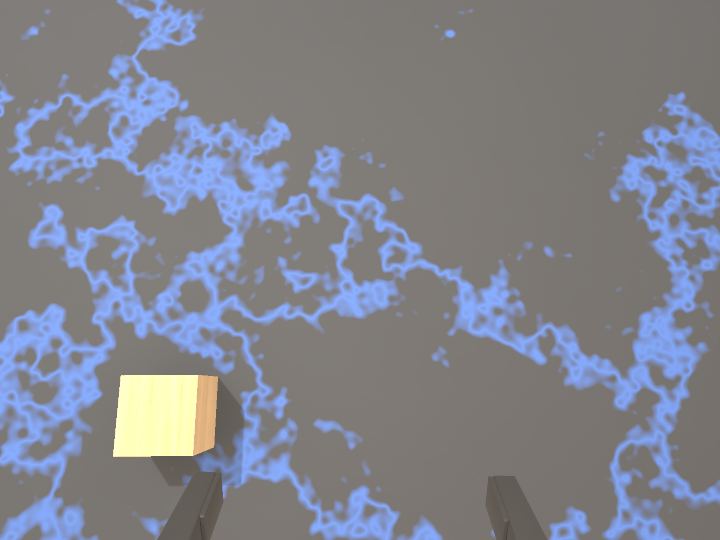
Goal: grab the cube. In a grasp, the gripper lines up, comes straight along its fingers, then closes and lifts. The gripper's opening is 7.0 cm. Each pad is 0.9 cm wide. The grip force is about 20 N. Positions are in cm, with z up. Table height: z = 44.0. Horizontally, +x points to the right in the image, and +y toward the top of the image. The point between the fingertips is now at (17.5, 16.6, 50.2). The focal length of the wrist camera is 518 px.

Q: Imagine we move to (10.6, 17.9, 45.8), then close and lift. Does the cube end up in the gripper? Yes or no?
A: Yes

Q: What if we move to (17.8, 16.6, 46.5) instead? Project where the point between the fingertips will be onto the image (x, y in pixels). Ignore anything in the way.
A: (364, 467)

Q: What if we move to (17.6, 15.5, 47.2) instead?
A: (356, 504)
